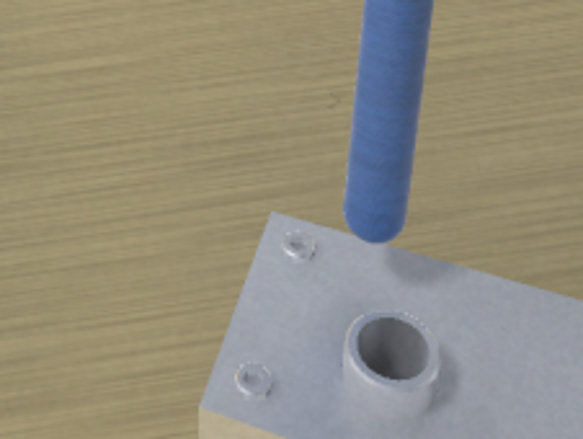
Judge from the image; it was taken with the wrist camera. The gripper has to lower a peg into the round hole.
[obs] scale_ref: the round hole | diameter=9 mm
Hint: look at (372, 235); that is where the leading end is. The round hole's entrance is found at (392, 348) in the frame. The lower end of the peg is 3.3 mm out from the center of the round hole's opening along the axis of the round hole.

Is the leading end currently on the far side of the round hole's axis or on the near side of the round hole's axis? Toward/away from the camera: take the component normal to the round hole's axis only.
Far side
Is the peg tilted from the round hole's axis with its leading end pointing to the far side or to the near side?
Near side
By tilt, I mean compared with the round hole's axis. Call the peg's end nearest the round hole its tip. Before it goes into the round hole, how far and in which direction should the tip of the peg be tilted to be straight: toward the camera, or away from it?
9° away from the camera
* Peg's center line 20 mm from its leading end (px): (386, 112)
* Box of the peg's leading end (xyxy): [357, 225, 386, 245]
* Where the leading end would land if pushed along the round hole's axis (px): (370, 252)
